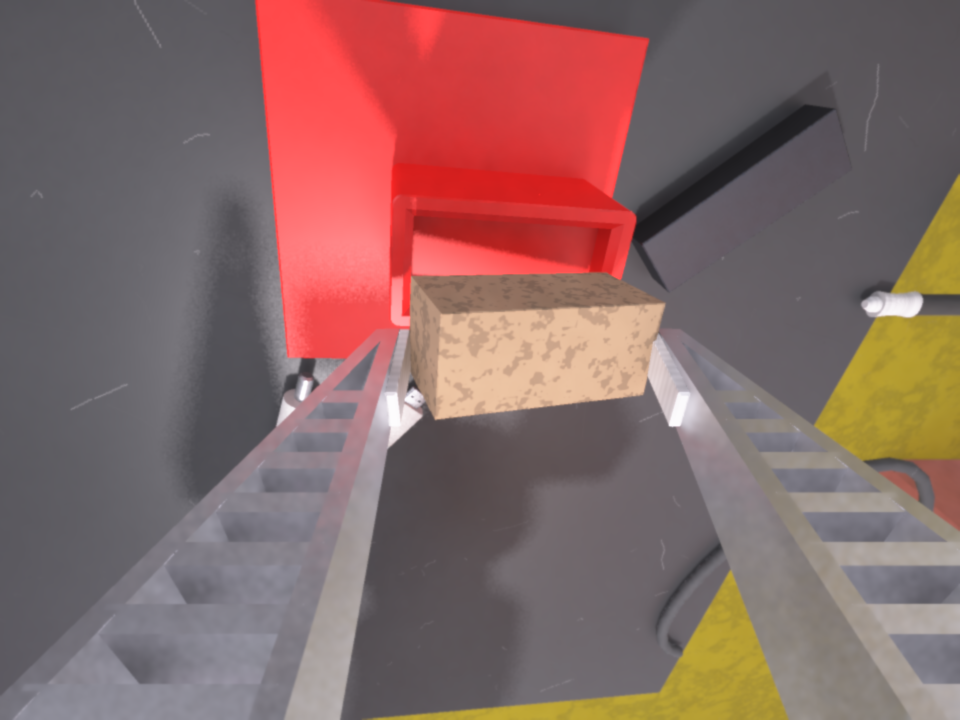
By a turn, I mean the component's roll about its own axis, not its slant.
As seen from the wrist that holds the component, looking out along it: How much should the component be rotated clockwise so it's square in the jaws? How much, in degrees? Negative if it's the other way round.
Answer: -5
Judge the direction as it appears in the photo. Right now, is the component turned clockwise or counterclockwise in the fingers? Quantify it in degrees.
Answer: Clockwise, 5°
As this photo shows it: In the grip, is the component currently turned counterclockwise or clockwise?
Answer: Clockwise
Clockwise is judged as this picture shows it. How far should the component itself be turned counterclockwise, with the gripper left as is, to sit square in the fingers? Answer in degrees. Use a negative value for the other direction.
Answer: +5
